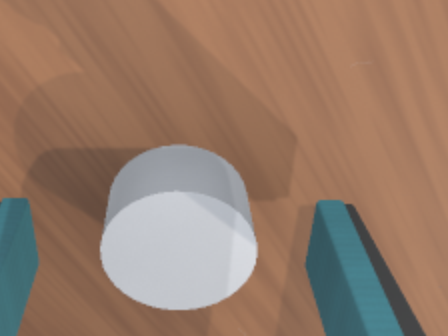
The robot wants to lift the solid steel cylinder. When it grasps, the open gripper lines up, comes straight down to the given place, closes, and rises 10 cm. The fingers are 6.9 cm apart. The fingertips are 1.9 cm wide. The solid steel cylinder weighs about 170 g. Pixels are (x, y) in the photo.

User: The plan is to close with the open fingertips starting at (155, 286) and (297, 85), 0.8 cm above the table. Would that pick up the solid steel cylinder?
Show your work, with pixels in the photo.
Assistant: Way in: clear.
The fingers overlap it by 1.2 cm from their tips.
Width at the pads: 3.7 cm
Once gripped, the pads press on it head-on.
Weight: about 170 g
Center of mass: (178, 228), 0.5 cm horizontally from the middle of where it's gripped
The pads can hold that.
Answer: Yes
